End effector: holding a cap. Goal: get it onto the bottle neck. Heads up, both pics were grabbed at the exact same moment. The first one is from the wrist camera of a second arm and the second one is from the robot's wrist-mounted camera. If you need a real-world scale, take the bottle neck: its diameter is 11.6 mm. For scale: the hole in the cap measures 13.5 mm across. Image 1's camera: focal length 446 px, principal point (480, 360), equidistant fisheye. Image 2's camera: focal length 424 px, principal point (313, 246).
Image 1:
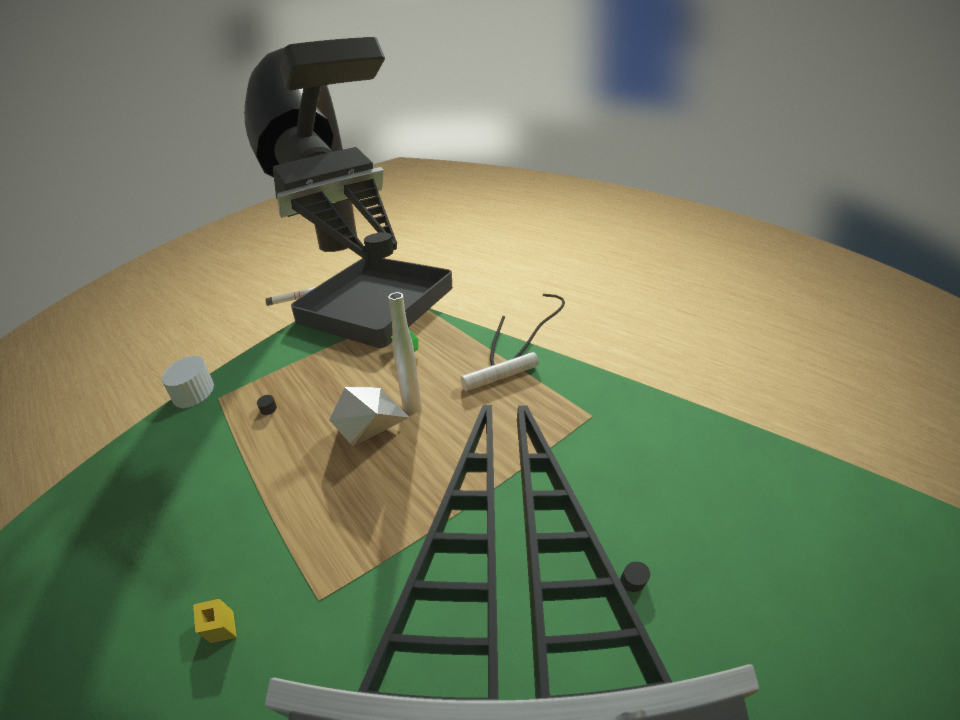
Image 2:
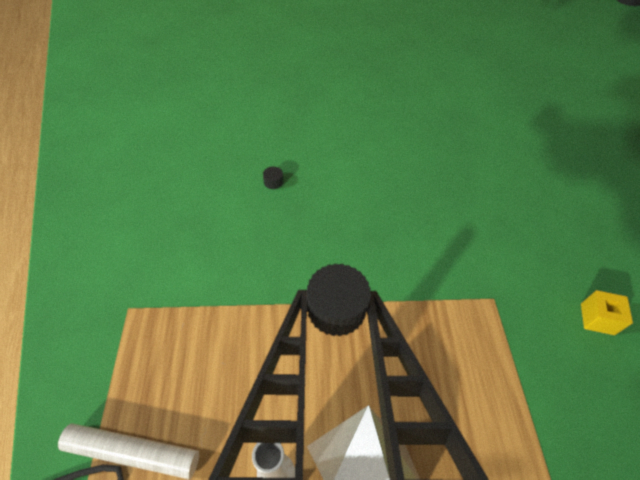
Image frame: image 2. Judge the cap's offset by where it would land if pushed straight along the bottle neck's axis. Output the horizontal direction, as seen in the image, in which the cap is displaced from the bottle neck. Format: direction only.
right
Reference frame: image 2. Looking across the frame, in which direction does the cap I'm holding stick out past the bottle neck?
To the right.
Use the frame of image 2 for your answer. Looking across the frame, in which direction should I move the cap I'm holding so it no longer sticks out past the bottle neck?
To the left.
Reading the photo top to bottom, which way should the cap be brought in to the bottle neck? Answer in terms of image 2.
Toward the bottom
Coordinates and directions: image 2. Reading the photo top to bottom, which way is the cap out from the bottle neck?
Toward the top
